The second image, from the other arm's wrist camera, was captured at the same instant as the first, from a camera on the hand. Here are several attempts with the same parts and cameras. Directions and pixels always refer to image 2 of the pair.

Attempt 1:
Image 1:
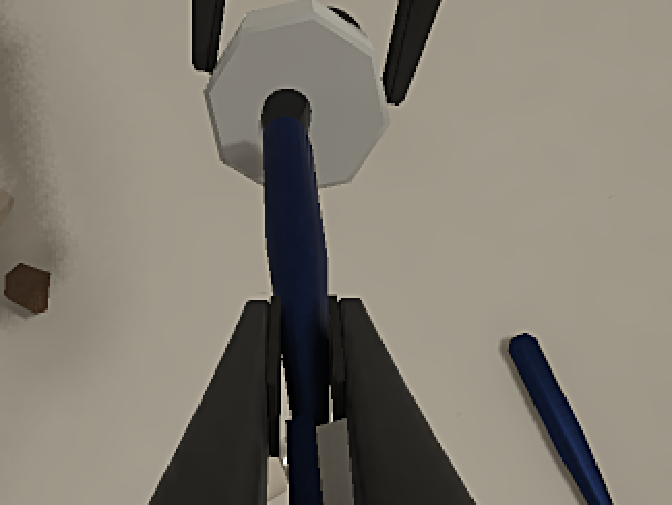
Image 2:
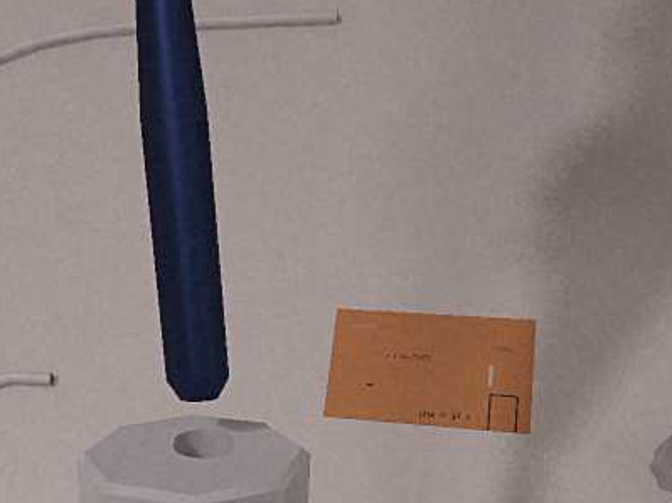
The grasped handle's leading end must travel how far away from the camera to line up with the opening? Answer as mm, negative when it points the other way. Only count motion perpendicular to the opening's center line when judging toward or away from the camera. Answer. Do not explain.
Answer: -2
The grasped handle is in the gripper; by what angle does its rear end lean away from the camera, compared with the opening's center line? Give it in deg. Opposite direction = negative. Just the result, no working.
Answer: 10.9
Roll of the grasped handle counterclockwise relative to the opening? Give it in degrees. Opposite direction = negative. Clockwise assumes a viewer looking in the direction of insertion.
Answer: 30.2
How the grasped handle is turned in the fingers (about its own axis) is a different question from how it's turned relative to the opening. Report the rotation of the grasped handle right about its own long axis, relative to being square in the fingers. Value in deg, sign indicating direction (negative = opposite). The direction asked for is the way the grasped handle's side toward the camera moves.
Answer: 18.6
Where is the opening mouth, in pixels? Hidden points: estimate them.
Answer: (204, 443)

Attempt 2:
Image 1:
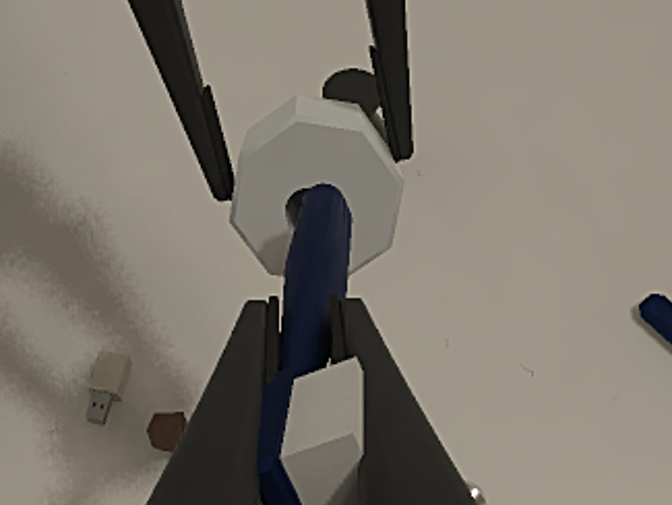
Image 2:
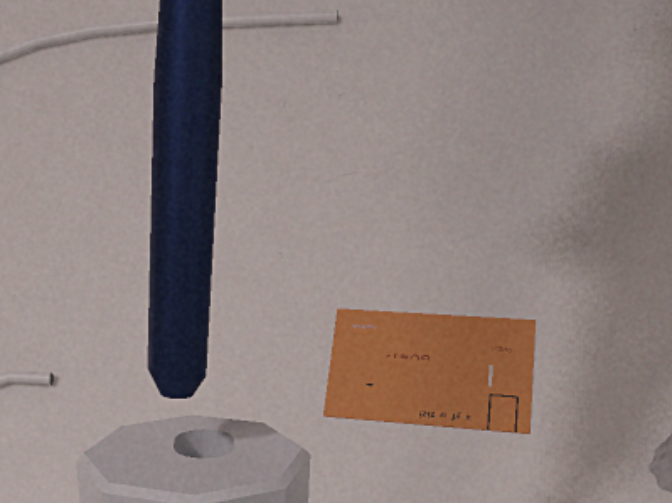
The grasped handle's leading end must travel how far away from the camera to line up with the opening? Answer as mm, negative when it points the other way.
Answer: 5
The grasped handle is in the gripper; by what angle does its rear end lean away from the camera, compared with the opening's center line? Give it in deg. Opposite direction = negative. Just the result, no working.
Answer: 0.0
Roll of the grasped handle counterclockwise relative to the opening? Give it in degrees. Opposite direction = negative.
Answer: 10.3
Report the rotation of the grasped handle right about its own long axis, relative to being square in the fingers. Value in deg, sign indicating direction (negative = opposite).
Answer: 22.2
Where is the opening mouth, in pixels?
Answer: (204, 443)

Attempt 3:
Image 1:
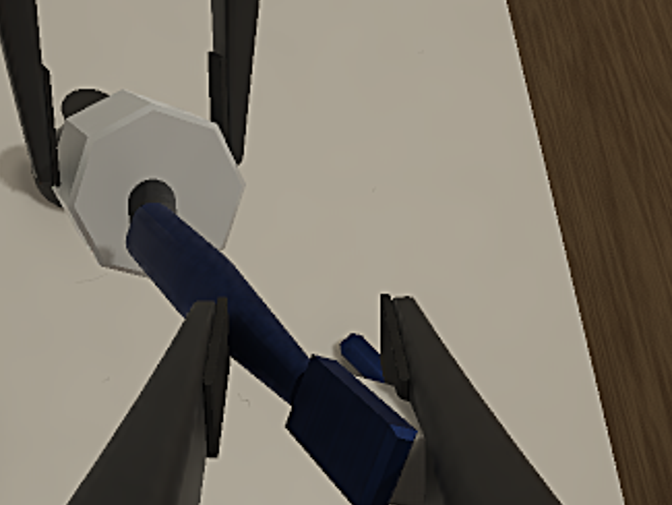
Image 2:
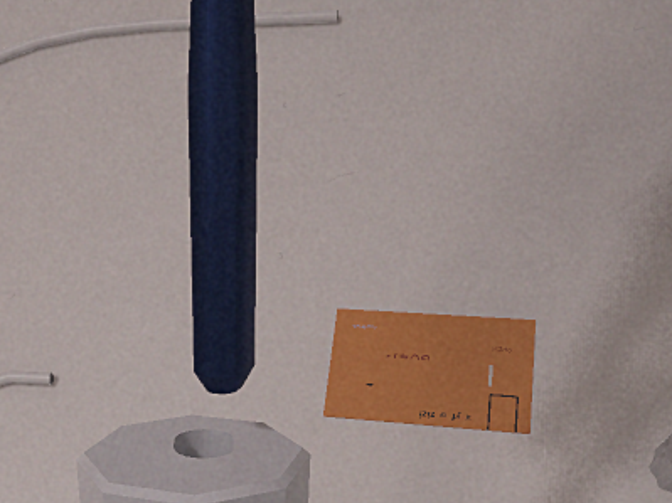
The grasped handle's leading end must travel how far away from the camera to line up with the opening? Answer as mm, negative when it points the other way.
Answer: -1
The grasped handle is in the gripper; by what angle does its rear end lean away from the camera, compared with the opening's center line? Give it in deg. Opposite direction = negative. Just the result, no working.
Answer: 0.0
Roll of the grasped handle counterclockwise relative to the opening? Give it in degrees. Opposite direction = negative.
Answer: -24.0
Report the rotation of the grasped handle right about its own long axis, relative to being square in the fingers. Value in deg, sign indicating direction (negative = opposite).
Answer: -23.2
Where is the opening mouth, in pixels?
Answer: (204, 443)

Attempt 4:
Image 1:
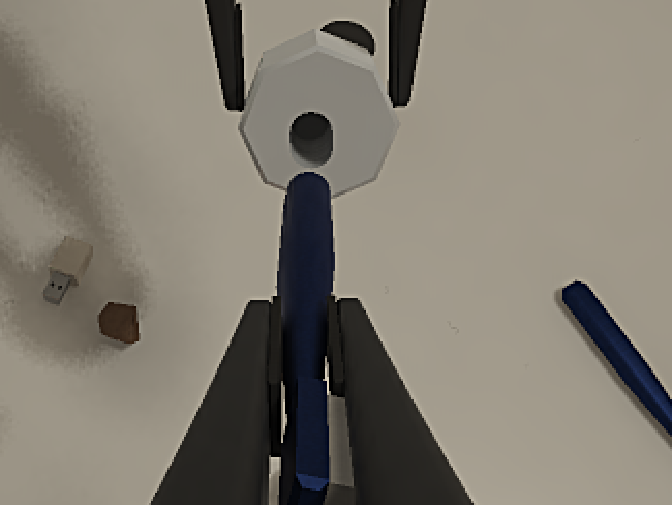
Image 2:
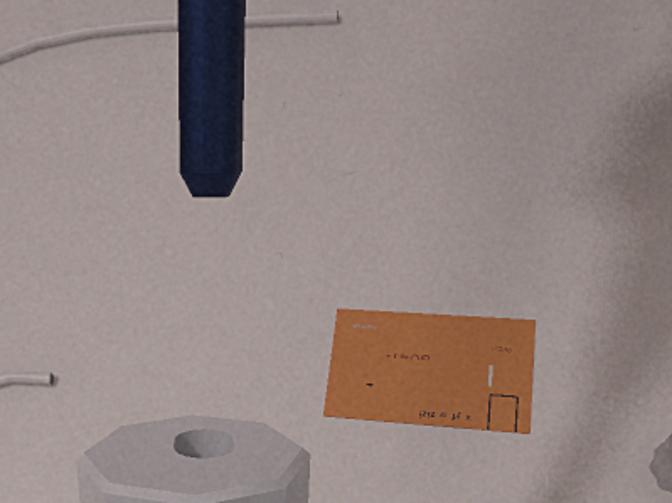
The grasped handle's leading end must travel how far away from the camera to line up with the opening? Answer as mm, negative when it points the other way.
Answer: -3
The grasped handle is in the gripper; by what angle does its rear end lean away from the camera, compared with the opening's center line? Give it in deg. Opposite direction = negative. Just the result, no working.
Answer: 0.5
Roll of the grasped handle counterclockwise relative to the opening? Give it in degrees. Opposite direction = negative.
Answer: -13.6
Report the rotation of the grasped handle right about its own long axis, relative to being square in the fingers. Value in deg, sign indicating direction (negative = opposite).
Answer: -13.6
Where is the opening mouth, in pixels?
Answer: (204, 443)

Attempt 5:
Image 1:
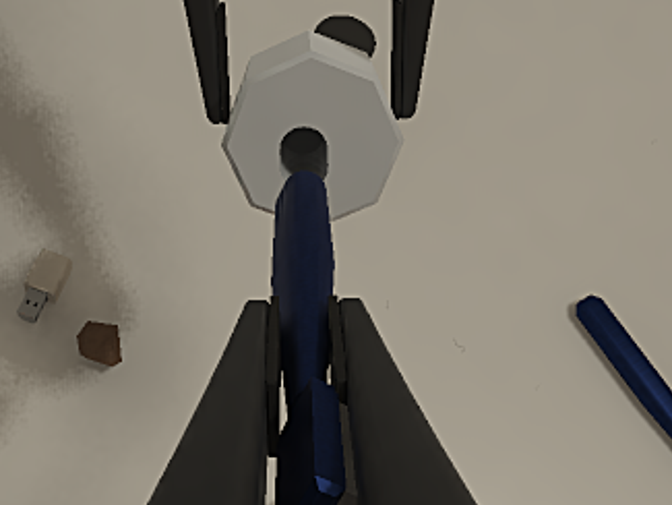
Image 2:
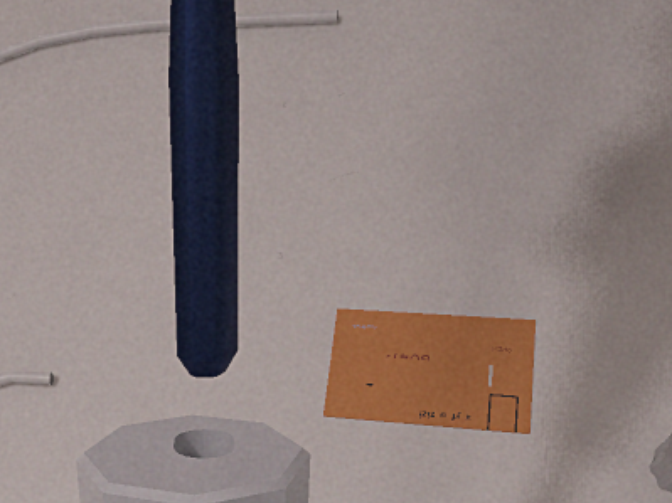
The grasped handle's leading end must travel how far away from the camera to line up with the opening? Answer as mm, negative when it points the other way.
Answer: -5
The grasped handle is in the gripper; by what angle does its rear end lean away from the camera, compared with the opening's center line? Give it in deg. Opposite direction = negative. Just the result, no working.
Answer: 0.0
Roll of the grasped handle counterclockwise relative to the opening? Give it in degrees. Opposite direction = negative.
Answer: -27.1
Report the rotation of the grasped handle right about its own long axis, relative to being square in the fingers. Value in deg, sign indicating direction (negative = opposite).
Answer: -27.1
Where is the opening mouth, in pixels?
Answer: (204, 443)

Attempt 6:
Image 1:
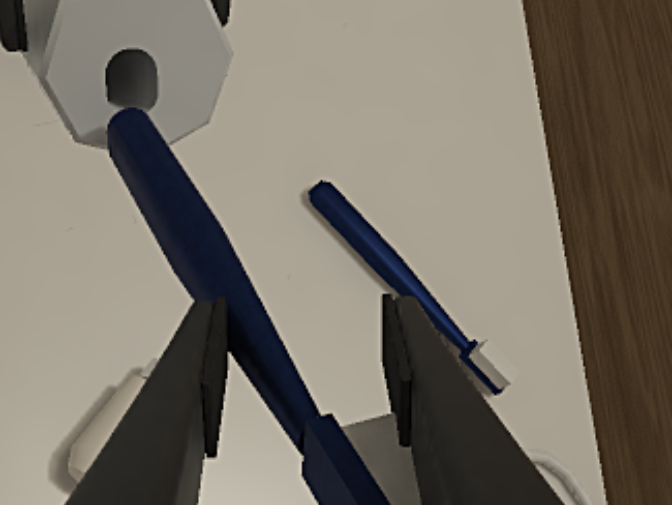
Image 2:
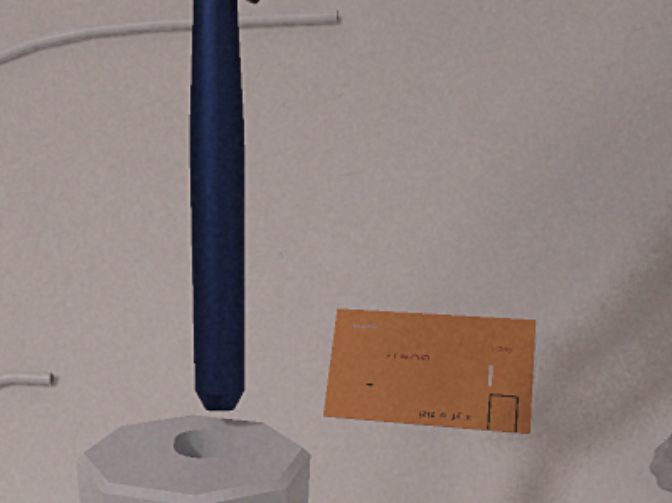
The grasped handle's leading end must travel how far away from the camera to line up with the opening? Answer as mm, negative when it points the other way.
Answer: -9
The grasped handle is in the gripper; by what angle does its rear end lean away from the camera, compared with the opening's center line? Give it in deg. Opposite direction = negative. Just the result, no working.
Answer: 7.5
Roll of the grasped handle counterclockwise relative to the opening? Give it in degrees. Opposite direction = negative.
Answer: 0.0
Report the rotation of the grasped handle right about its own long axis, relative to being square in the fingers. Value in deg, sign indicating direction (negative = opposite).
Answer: -4.7
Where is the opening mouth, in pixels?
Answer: (204, 443)
